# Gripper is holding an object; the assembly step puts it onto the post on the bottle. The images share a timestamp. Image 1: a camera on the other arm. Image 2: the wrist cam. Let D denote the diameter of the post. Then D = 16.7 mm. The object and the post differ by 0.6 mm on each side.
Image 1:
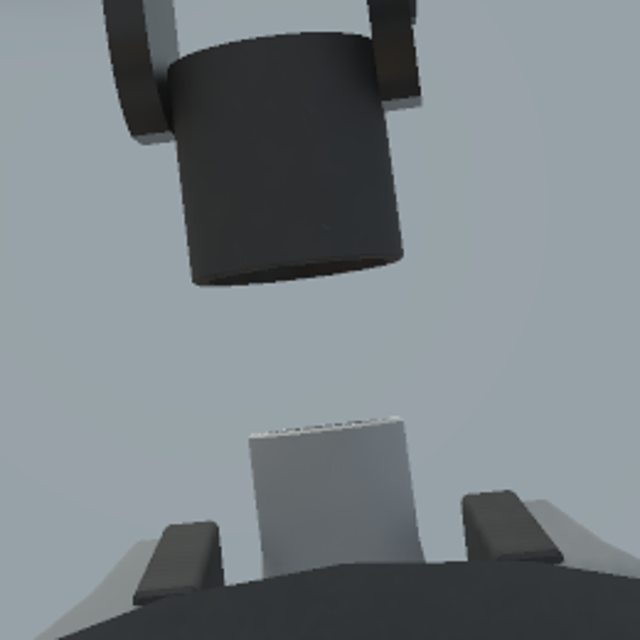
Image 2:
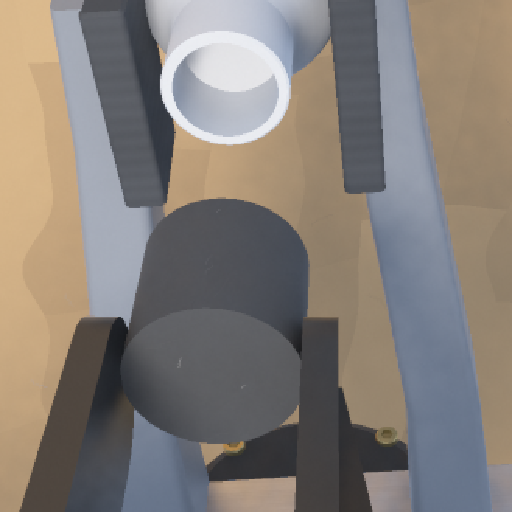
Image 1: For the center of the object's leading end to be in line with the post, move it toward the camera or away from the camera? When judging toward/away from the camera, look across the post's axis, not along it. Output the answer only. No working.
Away

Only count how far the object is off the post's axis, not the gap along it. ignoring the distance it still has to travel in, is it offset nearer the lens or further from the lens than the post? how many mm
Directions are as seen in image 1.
nearer the lens, 16.4 mm
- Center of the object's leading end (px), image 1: (298, 272)
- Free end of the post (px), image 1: (325, 426)
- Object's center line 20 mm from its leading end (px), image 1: (273, 73)
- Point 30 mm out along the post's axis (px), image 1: (290, 150)
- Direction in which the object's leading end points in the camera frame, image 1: [0.12, 0.99, -0.12]
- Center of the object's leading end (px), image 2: (227, 264)
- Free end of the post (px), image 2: (225, 91)
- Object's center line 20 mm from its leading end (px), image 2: (214, 370)
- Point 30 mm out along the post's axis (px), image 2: (204, 226)
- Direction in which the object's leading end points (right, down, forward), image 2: [-0.01, -0.62, 0.79]
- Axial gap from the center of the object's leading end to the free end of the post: 15.4 mm
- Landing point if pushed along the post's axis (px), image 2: (235, 196)
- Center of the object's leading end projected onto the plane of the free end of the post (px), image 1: (317, 429)
